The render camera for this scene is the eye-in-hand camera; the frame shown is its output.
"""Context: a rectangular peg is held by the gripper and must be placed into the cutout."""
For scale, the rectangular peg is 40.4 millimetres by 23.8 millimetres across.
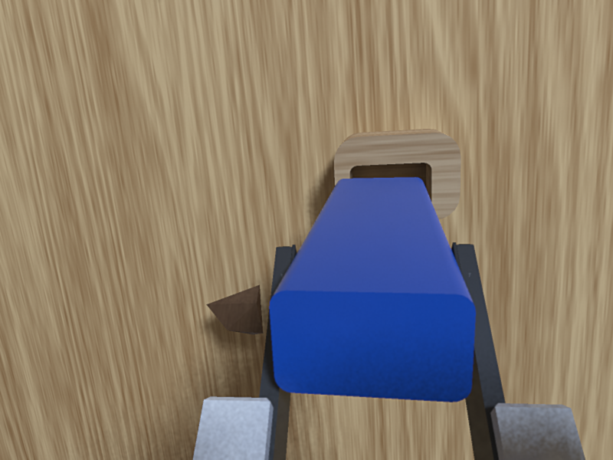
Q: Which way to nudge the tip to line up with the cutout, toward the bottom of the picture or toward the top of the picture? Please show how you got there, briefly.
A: Tip at [379, 203], cutout at [390, 187]
Gap along the axis ≈ 21.2 mm
Pushed straight in, it lands at [379, 194]
Its miss has a component of 6.8 px toward the bottom of the picture
Scale that way ≈ 1.93 px/mm
Offset = 6.8 / 1.93 = 3.5 mm
Answer: Up
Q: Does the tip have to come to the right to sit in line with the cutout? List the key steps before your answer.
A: Tip at [379, 203], cutout at [390, 187]
Gap along the axis ≈ 21.2 mm
Pushed straight in, it lands at [379, 194]
Its miss has a component of 11.0 px to the left
Scale that way ≈ 1.98 px/mm
Offset = 11.0 / 1.98 = 5.6 mm
Answer: Yes
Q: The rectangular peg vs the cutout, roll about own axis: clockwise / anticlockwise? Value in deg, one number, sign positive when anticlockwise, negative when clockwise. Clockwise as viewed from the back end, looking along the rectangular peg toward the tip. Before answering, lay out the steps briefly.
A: Across its tip, its midline runs from [336, 203] to [423, 202]
Matched to the cutout, that would run from [336, 204] to [423, 201]
So it's rolled about 1° clockwise
Answer: -1
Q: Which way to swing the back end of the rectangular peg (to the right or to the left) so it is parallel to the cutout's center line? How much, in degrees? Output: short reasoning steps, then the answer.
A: Tip at [379, 203]
50 mm back along its center line: [377, 232]
If it were straight, that would be at [379, 231]
The difference has a component of 2.5 px to the left
At about 2.74 px/mm, that's 2.5 / 2.74 = 0.9 mm
Its back end leans asin(0.9 / 50) = 1° that way, so its tip points to the right
Answer: 1° right
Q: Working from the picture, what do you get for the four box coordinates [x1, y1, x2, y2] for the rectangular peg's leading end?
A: [335, 177, 424, 227]
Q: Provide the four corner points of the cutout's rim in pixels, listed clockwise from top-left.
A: [349, 165], [431, 162], [431, 209], [351, 212]
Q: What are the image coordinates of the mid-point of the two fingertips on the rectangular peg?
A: [372, 261]
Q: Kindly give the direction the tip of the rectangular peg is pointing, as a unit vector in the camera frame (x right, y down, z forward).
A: [0.16, -0.27, 0.95]
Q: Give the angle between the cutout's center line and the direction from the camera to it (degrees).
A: 10
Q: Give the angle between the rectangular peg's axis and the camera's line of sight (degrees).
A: 13
